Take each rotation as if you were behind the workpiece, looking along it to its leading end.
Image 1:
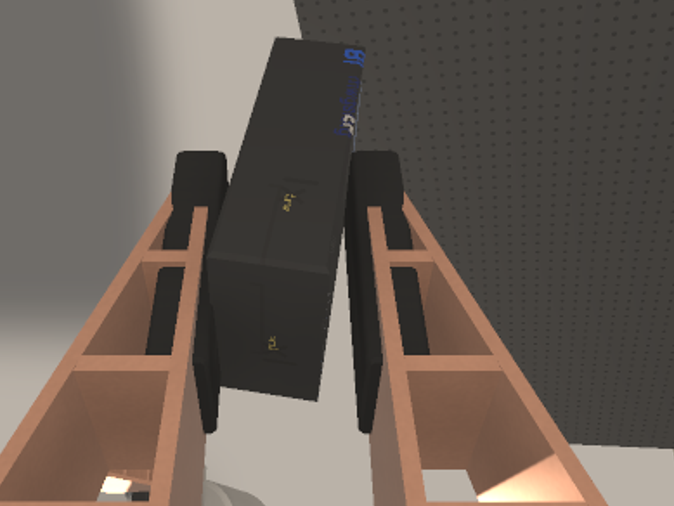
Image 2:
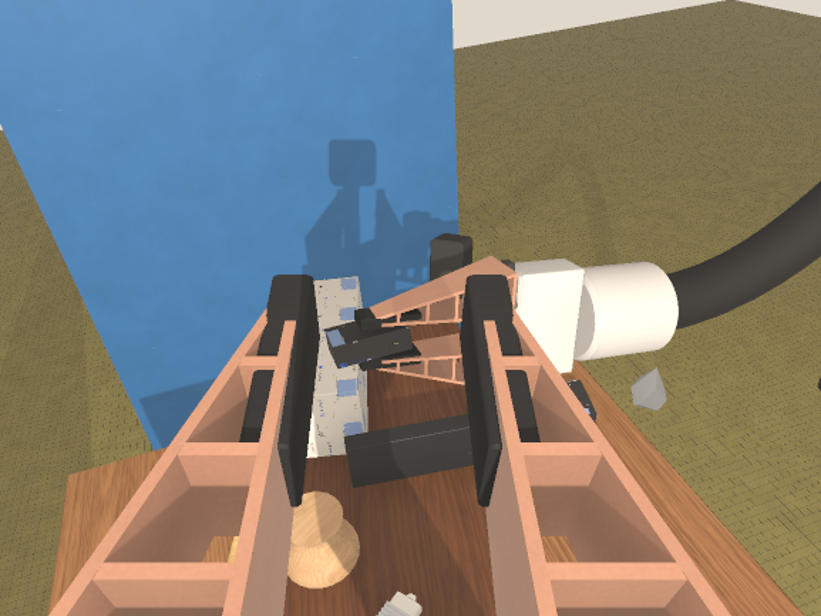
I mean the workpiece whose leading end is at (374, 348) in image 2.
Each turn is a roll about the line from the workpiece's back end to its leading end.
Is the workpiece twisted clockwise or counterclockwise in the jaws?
clockwise
